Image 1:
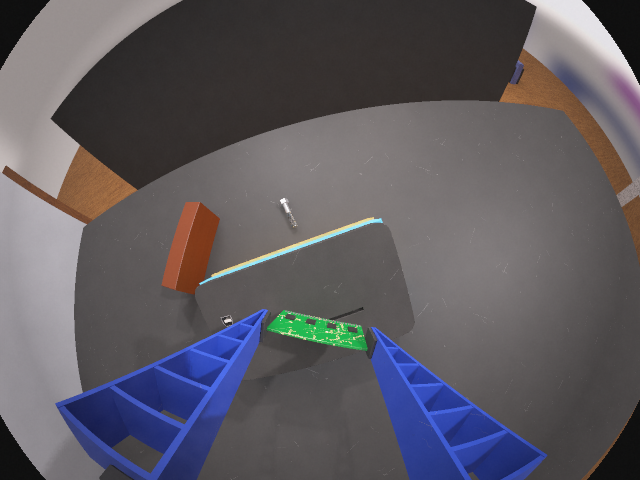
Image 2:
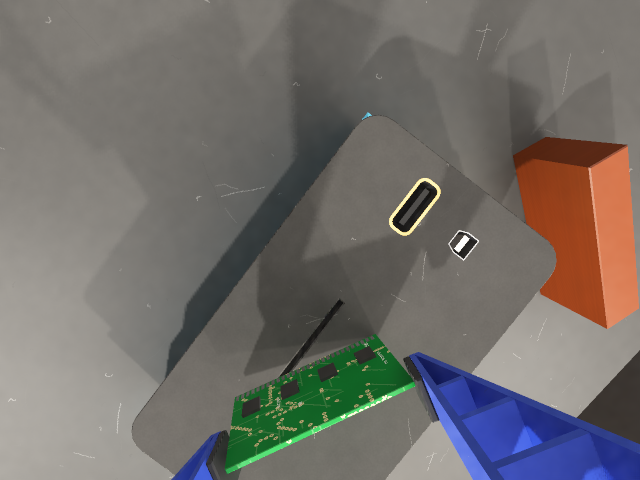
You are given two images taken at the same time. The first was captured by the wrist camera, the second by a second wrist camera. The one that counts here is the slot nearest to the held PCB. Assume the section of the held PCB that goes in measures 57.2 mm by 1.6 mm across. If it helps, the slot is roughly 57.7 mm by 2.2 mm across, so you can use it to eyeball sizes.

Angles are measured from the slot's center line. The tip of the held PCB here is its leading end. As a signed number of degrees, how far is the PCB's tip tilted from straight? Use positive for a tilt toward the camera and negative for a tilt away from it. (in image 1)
-7°
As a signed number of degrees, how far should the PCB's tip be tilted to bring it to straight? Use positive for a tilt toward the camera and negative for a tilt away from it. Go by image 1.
+7°
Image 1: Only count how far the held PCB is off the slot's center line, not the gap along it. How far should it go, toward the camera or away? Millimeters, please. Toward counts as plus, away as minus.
-3.7 mm
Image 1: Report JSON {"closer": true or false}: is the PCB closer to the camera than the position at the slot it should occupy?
{"closer": true}
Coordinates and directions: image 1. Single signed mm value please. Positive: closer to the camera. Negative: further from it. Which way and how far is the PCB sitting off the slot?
3.7
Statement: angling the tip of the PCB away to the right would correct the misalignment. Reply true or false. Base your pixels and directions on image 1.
false
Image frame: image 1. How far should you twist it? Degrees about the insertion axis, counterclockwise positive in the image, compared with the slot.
+30
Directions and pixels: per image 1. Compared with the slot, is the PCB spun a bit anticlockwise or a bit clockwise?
clockwise
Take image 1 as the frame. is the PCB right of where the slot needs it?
no
